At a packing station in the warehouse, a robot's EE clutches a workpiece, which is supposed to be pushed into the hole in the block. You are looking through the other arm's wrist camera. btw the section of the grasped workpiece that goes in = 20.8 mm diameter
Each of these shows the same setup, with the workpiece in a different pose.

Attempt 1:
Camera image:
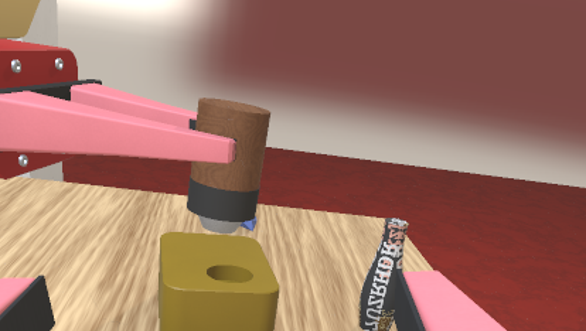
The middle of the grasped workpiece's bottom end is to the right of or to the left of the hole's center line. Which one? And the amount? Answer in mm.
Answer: 7.1 mm left
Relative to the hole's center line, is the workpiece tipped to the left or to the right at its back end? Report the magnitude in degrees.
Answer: 2.5° right
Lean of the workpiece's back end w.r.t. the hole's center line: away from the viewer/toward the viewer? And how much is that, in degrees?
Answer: 0.5° away
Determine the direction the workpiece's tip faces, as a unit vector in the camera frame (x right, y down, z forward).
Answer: [-0.18, 0.89, 0.42]

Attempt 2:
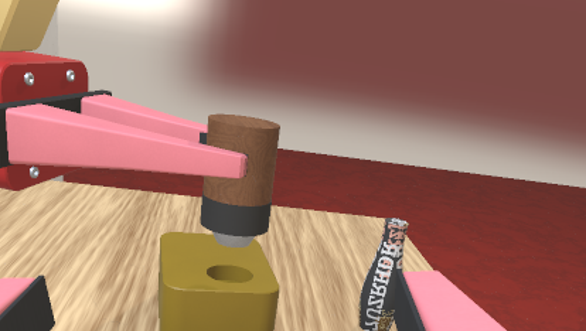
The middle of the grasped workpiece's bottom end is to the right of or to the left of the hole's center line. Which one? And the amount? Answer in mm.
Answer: 0.0 mm
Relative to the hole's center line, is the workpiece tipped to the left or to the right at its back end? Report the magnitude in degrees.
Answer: 0.0°
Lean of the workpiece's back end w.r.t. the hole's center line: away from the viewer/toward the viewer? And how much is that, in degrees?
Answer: 0.0°
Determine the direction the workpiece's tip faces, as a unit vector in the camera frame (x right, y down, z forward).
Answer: [-0.14, 0.89, 0.43]

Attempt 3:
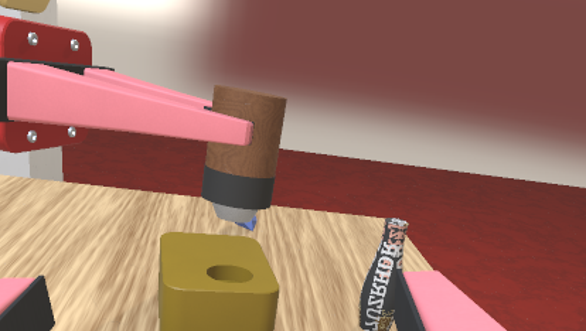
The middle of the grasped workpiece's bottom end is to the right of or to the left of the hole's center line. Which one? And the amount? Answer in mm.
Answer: 0.7 mm left
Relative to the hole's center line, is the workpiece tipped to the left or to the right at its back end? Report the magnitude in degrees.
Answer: 2.3° right
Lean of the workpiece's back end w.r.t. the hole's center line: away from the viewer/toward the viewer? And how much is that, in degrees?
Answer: 3.2° away
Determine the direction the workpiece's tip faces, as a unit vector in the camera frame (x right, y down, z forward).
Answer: [-0.18, 0.91, 0.38]

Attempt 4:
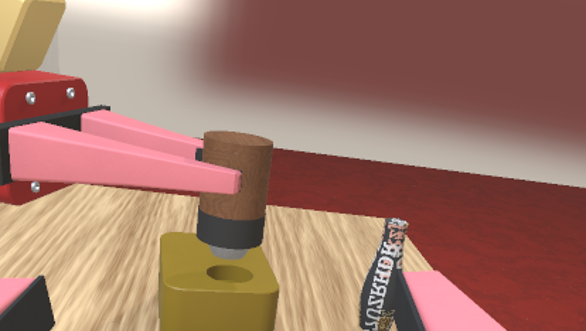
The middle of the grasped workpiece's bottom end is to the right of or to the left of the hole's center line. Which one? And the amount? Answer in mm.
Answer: 1.7 mm left
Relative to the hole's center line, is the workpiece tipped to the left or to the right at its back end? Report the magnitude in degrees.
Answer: 0.0°
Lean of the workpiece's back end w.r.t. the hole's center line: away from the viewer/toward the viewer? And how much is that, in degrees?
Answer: 0.0°
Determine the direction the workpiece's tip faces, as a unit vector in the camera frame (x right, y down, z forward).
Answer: [-0.14, 0.89, 0.43]

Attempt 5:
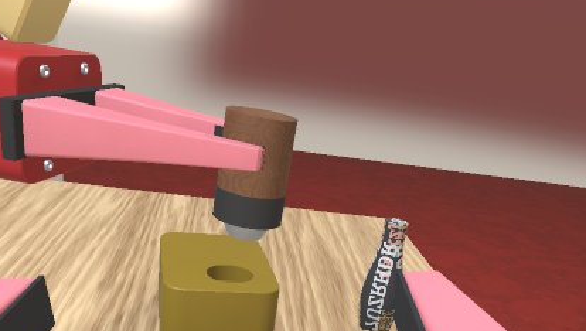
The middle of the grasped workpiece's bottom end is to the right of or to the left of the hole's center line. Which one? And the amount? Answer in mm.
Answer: 5.1 mm right
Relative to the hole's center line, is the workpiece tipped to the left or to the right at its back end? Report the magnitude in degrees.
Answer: 2.2° right
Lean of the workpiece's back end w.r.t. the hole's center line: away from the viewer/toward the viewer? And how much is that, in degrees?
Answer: 0.8° away
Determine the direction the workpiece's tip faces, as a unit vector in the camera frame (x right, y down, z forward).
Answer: [-0.18, 0.89, 0.42]

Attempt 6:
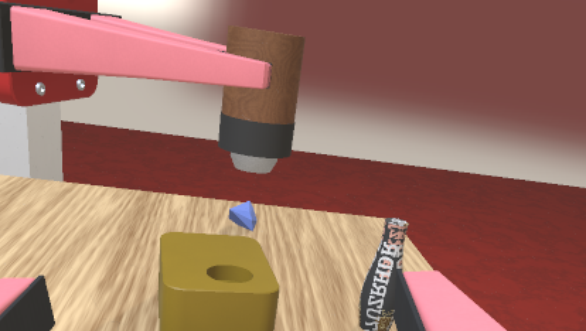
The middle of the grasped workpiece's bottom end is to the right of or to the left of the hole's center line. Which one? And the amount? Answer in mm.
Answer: 5.7 mm right
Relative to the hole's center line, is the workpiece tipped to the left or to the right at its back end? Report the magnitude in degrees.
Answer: 0.0°
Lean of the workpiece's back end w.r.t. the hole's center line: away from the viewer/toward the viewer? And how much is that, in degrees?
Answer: 0.0°
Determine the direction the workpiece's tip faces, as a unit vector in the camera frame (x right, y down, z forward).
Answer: [-0.14, 0.89, 0.43]

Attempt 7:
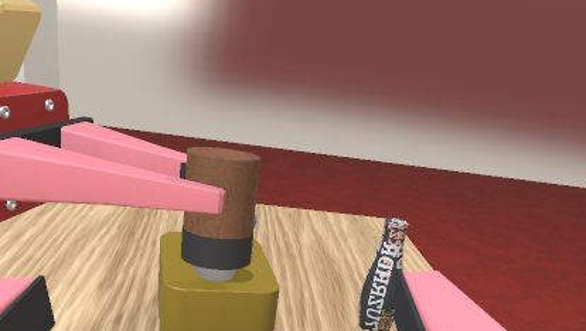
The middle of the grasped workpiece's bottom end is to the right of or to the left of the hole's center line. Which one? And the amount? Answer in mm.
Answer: 7.0 mm left
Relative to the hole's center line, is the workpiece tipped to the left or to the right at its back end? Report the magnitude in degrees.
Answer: 0.4° left
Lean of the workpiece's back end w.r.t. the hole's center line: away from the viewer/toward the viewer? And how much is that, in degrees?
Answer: 2.8° away
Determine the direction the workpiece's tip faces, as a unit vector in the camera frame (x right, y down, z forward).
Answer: [-0.13, 0.91, 0.39]
